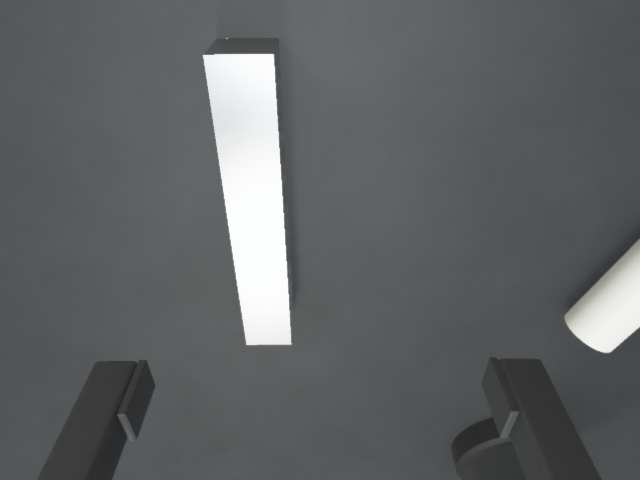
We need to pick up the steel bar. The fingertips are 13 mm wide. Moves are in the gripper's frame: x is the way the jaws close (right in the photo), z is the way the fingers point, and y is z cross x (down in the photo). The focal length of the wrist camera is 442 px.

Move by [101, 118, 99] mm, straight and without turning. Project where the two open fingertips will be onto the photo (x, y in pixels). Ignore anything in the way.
[395, 360] and [553, 359]

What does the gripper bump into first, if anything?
Nothing

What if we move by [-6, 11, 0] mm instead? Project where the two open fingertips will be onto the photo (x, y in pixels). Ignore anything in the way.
[139, 393] and [457, 391]
